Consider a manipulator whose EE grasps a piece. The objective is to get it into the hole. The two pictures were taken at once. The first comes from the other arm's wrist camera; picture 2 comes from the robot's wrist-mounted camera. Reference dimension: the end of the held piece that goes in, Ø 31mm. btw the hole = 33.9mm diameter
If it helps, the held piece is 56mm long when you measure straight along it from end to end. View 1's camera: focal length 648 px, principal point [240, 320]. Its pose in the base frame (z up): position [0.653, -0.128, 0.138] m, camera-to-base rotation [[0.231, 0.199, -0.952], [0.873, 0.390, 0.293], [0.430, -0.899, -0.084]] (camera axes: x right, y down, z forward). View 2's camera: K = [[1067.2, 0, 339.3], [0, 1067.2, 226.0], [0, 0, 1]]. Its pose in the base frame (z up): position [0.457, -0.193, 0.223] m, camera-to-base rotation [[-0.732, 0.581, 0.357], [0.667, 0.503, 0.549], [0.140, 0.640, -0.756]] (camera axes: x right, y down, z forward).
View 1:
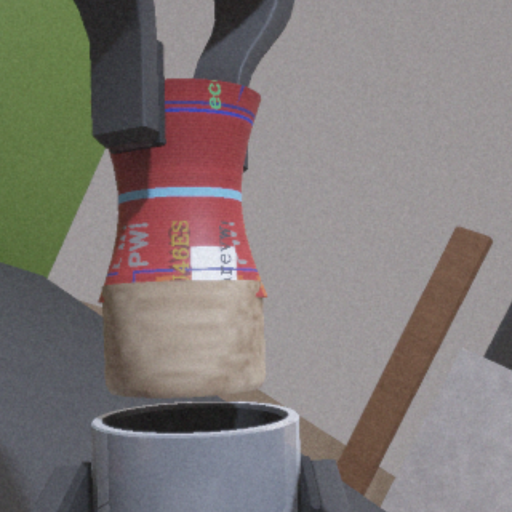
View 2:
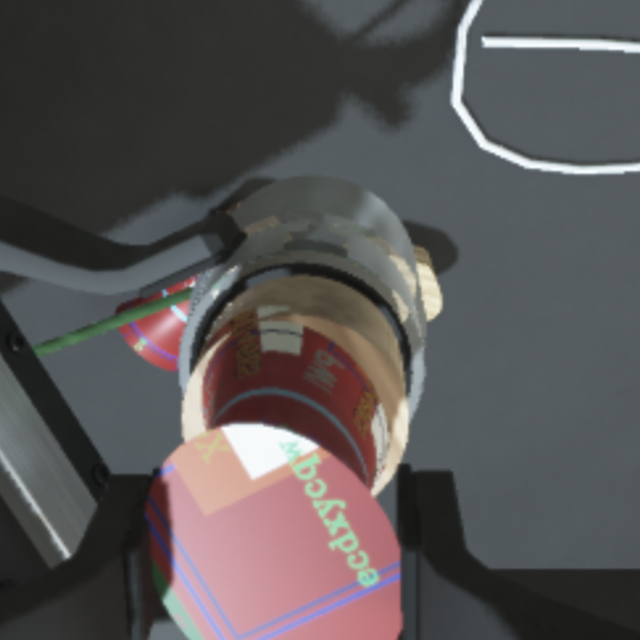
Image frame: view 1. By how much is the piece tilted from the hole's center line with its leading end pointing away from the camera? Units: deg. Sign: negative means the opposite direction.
0
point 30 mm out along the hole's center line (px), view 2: [289, 454]
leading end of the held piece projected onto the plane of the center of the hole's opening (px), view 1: [187, 414]
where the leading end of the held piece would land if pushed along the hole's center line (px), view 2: [304, 356]
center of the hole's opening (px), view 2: [301, 369]
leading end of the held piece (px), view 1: [186, 387]
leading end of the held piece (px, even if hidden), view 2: [302, 368]
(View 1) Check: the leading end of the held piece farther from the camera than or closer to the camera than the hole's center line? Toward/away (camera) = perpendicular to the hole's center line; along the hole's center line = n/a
farther
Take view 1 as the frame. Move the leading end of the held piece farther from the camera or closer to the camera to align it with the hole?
closer
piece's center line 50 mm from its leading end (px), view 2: [279, 536]
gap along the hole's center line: 5.3 mm
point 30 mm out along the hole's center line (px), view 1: [191, 260]
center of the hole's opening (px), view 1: [196, 415]
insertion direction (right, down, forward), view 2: [0.02, -0.25, 0.97]
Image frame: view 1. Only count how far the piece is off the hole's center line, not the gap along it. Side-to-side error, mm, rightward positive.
-1.7 mm
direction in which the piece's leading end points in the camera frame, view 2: [0.02, -0.24, 0.97]
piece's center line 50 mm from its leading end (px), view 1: [177, 131]
